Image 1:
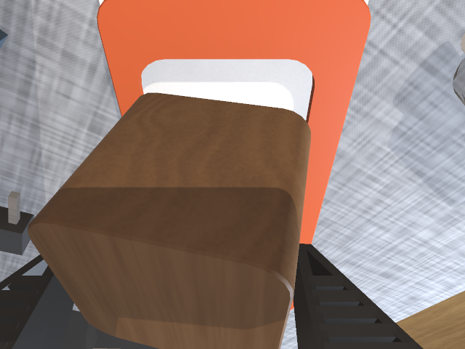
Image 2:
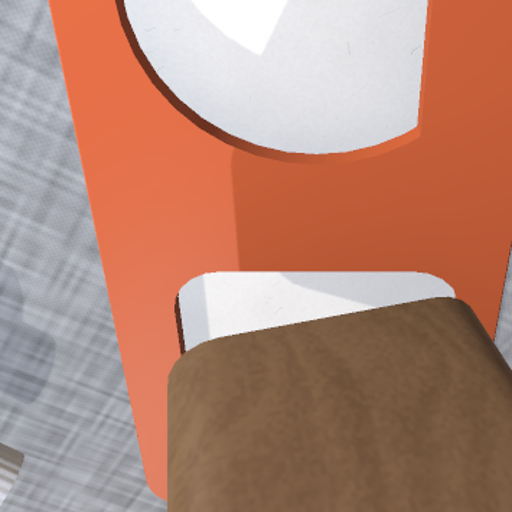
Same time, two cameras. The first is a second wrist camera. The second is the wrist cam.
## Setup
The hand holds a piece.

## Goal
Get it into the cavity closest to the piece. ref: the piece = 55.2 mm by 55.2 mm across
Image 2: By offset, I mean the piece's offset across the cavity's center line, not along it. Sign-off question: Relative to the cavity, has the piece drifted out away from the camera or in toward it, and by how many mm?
In toward the camera, 4.5 mm
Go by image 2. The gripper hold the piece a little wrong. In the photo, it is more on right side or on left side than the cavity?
Right side
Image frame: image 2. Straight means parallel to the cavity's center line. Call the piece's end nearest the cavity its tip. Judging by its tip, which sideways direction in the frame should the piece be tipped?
Right
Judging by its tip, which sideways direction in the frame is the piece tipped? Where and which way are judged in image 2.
Left
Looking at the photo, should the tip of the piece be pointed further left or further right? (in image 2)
It should be pointed further right.
